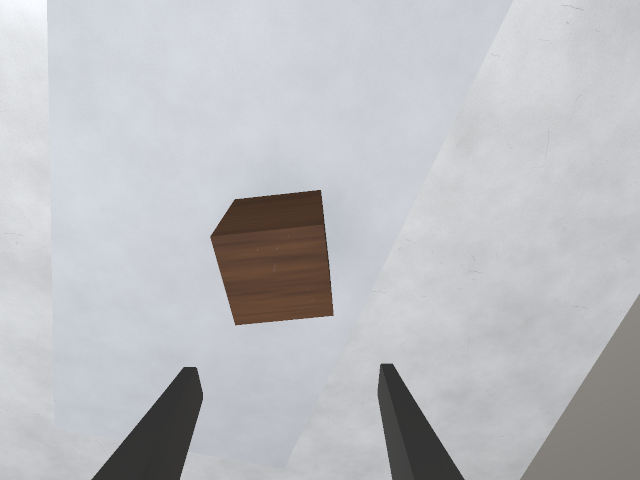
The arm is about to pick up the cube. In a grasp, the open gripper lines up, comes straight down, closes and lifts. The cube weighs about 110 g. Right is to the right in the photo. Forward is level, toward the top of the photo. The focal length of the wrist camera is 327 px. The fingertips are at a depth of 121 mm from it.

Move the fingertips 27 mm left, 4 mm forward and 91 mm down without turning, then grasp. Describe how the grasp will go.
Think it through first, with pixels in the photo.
Open fingertips: [200, 254] and [308, 253]
Their height above the table: 28 mm
Way in: a finger hits the cube at [313, 267].
Answer: A finger hits the cube on the way in.
